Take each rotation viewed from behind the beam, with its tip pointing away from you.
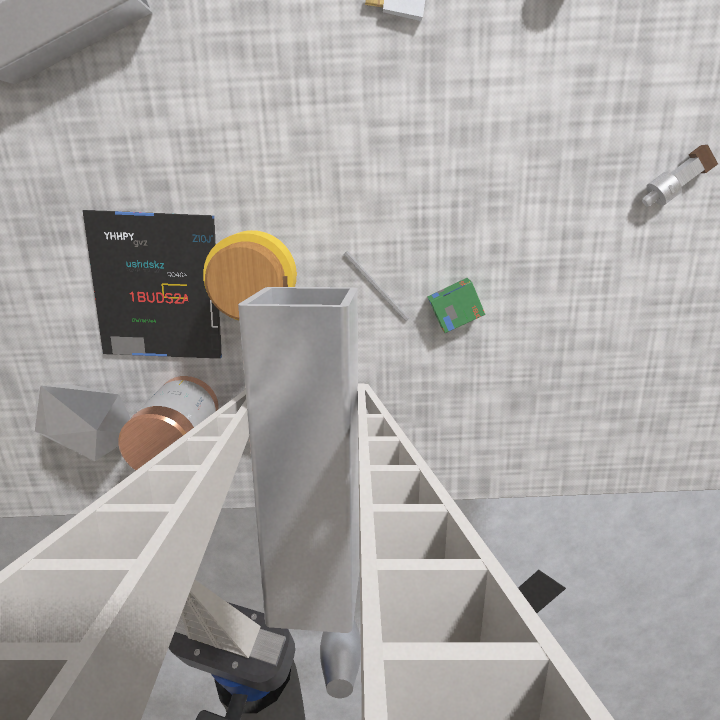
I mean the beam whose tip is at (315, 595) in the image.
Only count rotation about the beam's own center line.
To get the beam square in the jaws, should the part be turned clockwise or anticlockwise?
Anticlockwise
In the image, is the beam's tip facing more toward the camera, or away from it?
Away
